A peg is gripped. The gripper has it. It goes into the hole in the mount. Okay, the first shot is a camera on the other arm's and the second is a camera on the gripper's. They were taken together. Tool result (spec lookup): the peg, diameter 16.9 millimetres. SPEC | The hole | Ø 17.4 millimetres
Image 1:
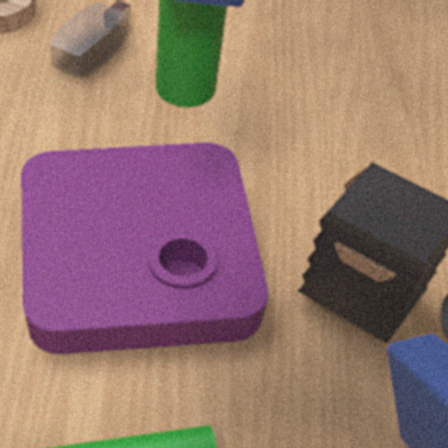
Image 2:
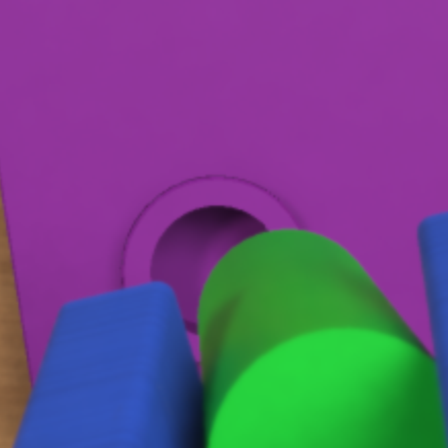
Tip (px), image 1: (185,86)
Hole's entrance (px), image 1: (183,257)
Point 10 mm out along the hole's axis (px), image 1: (184,237)
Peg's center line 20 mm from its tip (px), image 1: (191,18)
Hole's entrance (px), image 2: (216,271)
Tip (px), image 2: (287,318)
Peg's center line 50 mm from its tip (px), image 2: (333,436)
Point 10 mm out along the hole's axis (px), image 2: (222,280)
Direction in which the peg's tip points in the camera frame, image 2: [-0.08, -0.09, 0.99]
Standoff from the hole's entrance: 67.3 mm
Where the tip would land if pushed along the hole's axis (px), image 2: (232,247)
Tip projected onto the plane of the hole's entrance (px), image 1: (174,252)

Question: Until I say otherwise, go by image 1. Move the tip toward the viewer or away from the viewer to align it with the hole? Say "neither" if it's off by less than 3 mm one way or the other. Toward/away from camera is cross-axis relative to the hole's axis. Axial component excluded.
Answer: neither

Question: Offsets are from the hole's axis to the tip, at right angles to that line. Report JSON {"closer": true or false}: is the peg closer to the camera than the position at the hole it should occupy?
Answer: {"closer": false}

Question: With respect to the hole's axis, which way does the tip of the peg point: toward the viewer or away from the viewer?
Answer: Away

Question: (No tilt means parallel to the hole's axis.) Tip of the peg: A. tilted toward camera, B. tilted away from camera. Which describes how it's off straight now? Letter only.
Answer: B

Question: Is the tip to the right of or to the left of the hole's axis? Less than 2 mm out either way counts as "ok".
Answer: Left
